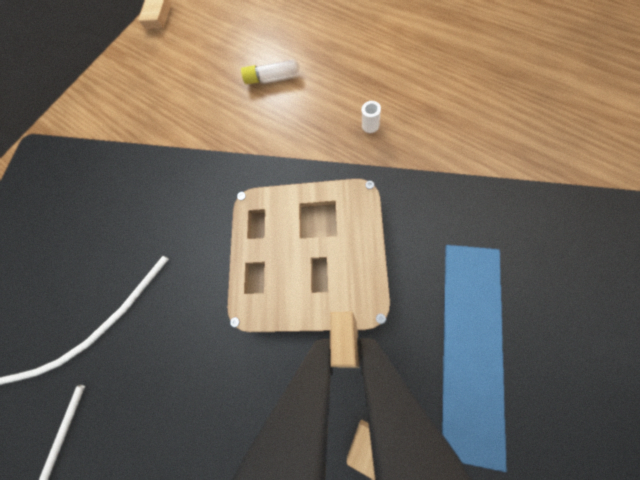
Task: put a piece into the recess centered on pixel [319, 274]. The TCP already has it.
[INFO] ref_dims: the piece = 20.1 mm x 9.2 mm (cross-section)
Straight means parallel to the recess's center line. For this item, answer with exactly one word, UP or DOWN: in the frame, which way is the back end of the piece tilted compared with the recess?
UP

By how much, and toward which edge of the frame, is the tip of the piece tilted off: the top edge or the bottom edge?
8° toward the bottom edge

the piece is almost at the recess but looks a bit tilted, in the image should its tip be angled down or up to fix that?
its tip should be angled up.

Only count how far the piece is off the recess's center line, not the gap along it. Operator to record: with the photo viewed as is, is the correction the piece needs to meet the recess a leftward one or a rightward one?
Leftward

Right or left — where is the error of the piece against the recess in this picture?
Right

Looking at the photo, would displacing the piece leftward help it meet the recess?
Yes

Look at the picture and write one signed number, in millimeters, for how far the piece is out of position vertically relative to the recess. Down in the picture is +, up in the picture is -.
+37.2 mm

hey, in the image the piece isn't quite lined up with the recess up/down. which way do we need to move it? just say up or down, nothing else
up

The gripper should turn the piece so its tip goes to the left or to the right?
So the tip goes to the left.
